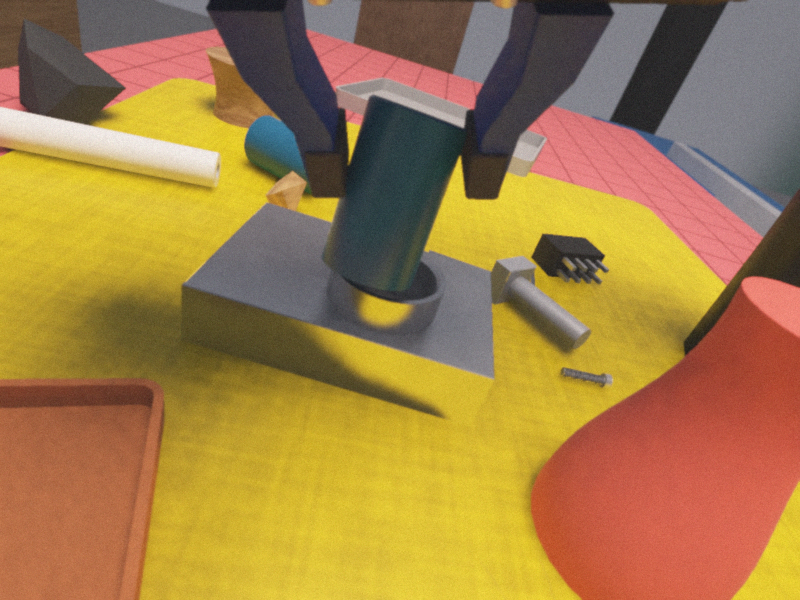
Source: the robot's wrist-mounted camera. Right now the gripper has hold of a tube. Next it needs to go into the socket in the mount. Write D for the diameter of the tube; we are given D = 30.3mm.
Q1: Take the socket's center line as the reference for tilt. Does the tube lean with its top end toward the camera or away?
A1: away
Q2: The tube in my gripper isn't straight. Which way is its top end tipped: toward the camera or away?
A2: Away from the camera.
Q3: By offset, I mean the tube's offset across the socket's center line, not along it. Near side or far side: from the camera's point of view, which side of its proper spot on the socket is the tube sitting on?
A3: Near side
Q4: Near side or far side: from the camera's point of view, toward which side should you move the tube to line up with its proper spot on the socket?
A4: Far side
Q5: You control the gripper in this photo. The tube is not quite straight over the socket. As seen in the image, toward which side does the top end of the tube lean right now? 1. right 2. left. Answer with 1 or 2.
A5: 1
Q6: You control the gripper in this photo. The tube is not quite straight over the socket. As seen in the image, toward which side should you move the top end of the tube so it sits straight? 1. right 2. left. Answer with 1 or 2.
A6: 2
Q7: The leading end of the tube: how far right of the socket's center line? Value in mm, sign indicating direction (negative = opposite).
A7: -7.6
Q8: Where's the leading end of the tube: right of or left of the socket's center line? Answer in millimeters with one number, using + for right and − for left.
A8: -7.6
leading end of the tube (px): (367, 269)
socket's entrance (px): (390, 268)
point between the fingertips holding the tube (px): (405, 175)
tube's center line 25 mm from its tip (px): (392, 195)
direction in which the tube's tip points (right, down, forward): [-0.33, 0.88, 0.34]
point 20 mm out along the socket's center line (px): (406, 217)
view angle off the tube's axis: 72°
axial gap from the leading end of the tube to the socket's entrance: 3.7 mm
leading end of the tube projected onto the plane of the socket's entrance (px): (364, 278)
